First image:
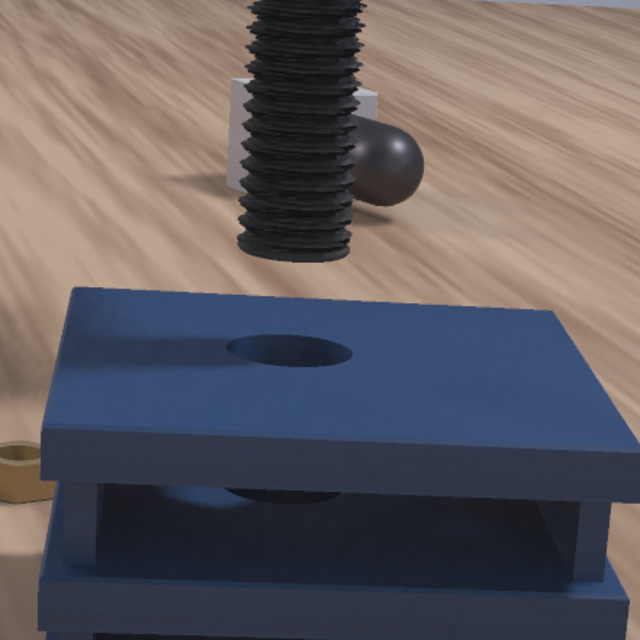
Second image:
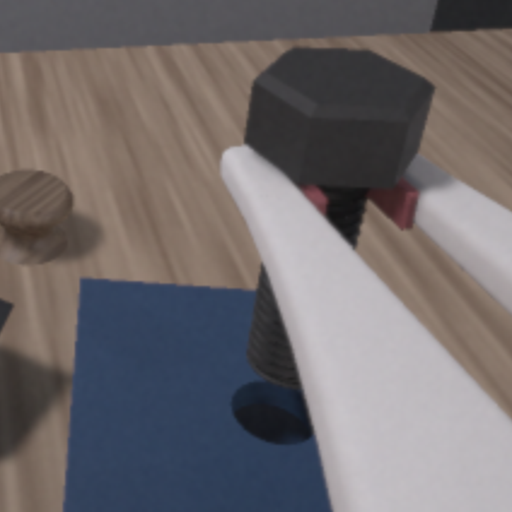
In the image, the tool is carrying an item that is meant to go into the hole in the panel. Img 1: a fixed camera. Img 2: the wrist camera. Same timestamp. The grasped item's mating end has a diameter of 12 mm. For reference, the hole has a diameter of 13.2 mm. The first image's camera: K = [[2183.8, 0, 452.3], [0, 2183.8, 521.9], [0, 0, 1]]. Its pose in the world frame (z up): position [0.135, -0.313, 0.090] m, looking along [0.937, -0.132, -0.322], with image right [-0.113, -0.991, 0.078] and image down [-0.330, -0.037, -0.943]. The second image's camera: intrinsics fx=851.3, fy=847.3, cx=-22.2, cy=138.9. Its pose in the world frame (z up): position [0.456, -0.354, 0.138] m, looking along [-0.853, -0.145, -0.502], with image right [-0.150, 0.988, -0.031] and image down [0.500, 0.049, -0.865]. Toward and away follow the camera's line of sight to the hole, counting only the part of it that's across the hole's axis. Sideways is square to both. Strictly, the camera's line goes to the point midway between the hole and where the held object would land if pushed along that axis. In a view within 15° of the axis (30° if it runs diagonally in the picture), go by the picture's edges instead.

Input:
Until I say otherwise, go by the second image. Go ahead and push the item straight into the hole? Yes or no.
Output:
Yes. It's lined up and straight, so push it straight in.
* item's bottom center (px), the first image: (293, 250)
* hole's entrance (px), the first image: (289, 350)
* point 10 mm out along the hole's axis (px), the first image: (295, 255)
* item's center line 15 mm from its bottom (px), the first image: (301, 103)
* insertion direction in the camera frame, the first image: [-0.08, 0.94, 0.32]
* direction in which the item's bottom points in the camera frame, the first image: [-0.08, 0.94, 0.32]
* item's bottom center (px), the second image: (285, 361)
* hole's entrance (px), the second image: (274, 411)
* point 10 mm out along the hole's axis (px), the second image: (283, 365)
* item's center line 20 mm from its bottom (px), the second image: (306, 257)
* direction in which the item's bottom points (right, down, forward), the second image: [0.03, 0.86, 0.50]
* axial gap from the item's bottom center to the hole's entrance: 10.5 mm
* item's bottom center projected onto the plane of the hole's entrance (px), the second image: (275, 410)
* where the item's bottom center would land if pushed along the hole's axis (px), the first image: (288, 350)
